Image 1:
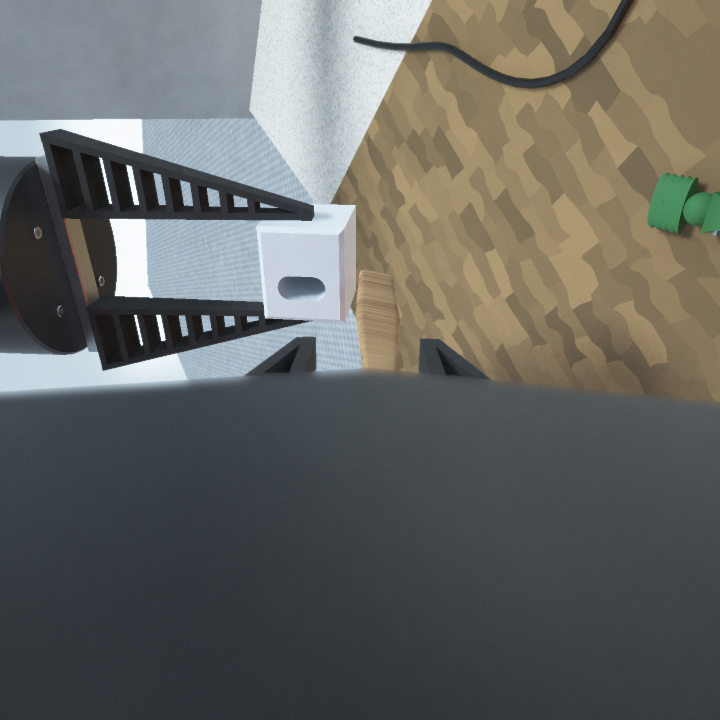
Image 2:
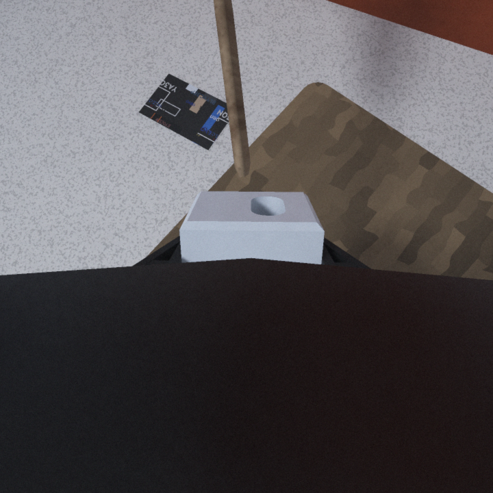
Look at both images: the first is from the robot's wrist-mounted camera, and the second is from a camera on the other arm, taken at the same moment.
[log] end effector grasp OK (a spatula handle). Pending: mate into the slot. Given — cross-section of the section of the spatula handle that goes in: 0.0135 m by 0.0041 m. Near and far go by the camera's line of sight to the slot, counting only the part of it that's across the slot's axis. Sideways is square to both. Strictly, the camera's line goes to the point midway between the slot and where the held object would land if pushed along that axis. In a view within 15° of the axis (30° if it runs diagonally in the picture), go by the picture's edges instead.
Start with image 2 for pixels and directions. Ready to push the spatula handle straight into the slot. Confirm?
No. Swing the spatula handle's rear end 7 degrees right and 5 degrees to the near side, pivoting on its leading end. Turn it 11 degrees counterclockwise, as seen from its rear end. Move the spatula handle 8.4 mm right and 30.7 mm to the near side. Then slide it straight in.
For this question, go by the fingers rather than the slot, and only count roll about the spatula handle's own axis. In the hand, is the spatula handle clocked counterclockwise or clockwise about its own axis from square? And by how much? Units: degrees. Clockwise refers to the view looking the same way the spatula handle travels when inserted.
clockwise, 11 degrees
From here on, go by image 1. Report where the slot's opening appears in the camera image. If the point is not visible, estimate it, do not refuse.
[301, 288]
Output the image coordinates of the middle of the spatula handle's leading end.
[376, 275]
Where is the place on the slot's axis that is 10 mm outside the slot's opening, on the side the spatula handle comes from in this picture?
[296, 298]
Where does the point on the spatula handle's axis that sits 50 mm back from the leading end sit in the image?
[377, 312]
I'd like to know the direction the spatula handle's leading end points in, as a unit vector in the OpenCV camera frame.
[0.02, -0.37, 0.93]
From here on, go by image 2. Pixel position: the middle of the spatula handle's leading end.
[244, 175]
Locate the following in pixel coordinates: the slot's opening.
[267, 205]
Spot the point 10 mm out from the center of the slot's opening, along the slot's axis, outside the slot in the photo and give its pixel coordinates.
[268, 173]
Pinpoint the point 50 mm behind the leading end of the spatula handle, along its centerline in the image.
[226, 31]
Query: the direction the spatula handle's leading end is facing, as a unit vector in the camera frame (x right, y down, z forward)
[0.12, 0.94, 0.31]
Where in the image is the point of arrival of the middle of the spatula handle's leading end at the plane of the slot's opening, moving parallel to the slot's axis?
[244, 181]
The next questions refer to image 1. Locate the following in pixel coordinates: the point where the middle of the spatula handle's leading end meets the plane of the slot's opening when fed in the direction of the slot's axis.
[376, 273]
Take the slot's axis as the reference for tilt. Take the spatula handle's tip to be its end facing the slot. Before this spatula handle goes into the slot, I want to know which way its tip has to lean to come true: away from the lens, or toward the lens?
Toward the lens
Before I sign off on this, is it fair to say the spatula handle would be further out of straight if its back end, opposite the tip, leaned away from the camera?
No
